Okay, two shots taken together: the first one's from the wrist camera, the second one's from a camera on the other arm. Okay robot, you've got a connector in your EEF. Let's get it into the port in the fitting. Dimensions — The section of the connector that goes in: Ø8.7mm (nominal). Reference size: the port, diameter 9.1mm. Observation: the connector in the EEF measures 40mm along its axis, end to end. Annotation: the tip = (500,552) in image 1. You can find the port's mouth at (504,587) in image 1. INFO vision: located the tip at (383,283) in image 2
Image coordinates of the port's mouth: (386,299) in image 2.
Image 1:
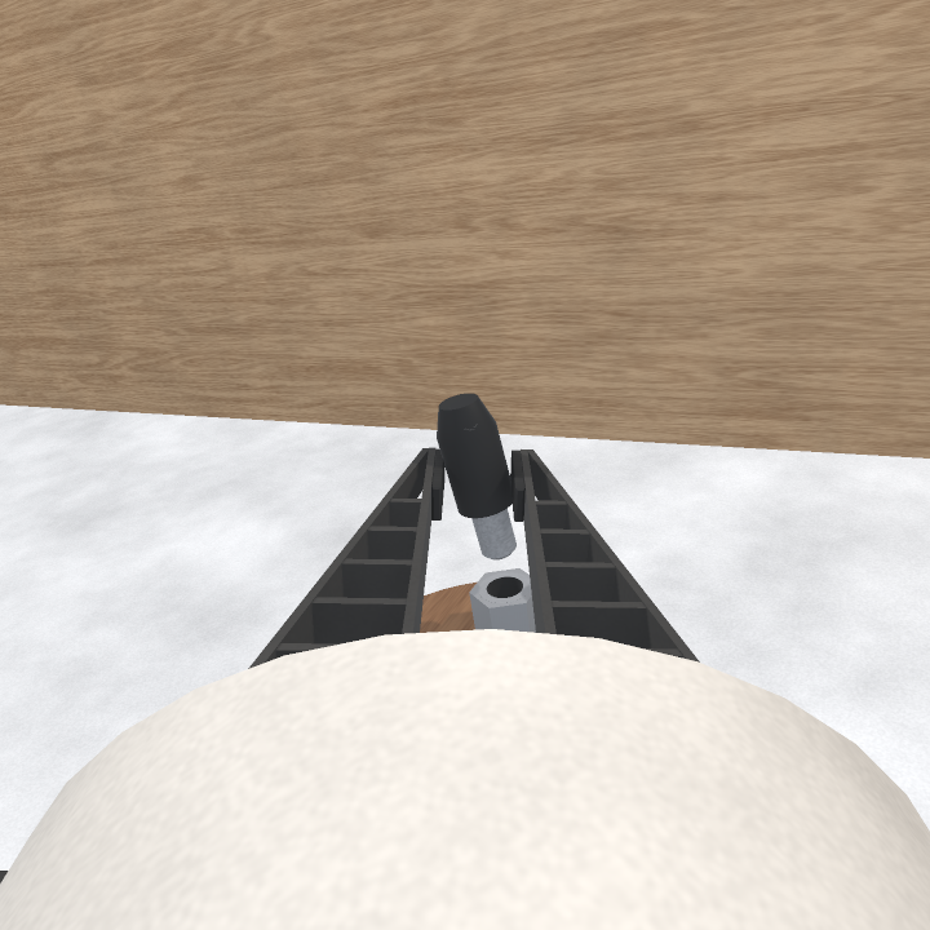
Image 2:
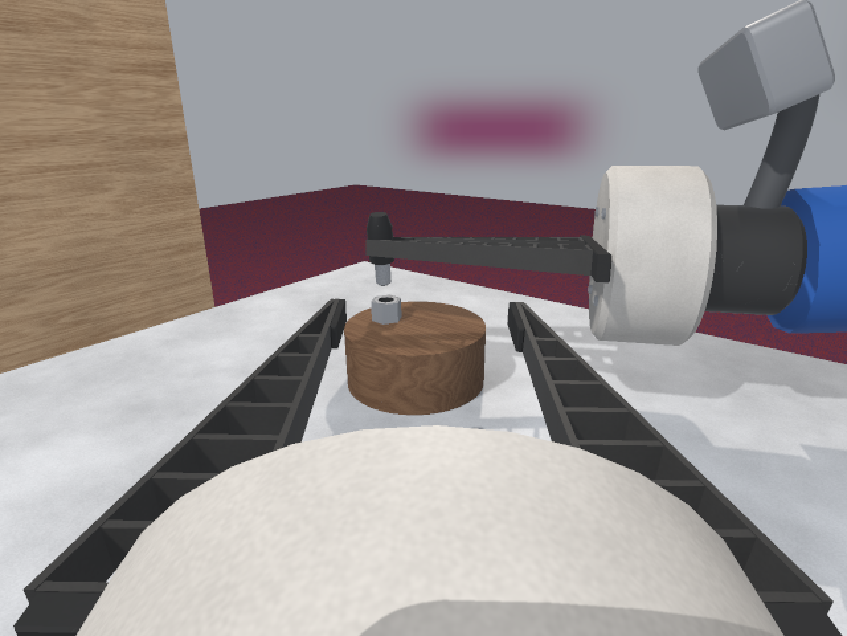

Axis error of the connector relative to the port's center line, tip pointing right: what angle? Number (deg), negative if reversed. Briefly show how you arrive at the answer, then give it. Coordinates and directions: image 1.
Tip at (500,552)
30 mm back along its center line: (469,441)
If it were straight, that would be at (484,439)
The difference has a component of 15.3 px left
At about 4.46 px/mm, that's 15.3 / 4.46 = 3.4 mm
Its top leans asin(3.4 / 30) = 7° that way, so its tip points right
=> 7
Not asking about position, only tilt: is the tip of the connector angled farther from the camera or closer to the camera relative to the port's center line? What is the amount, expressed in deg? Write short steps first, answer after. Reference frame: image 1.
Tip at (500,552)
30 mm back along its center line: (469,441)
If it were straight, that would be at (484,439)
The difference has a component of 0.5 px farther from the camera
At about 1.75 px/mm, that's 0.5 / 1.75 = 0.3 mm
Its top leans asin(0.3 / 30) = 1° that way, so its tip points closer to the camera
=> closer, 1°
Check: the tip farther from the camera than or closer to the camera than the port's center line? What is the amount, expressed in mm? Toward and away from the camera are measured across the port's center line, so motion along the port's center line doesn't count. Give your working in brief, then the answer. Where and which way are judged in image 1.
Image 1: tip at (500,552), port at (504,587)
Image 2: tip at (383,283), port at (386,299)
Let g be the gap along the axis, d the offset away from image 1's camera, and s the offset to the right in image 1
s ≈ 0.1 mm
In image 1 it looks 8.3 mm out along the axis: 0.83 g + 0.56 d = 8.3
In image 2 it looks -1.0 mm across the axis (right is positive): -0.97 d + 0.25 s = -1.0
Solving: g = 9.3 mm, d = 1.1 mm
=> farther, 1.1 mm
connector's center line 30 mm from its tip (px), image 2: (379,232)
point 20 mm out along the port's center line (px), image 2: (384,265)
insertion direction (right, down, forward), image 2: [0.01, 0.93, 0.36]
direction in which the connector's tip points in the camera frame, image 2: [0.04, 0.88, 0.47]
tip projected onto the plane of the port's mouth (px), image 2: (384,299)
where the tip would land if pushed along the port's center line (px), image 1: (504,585)
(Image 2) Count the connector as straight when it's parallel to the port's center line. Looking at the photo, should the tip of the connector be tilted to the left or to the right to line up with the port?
To the left.
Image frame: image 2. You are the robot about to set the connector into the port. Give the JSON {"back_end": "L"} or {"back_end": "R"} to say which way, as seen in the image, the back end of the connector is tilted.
{"back_end": "L"}
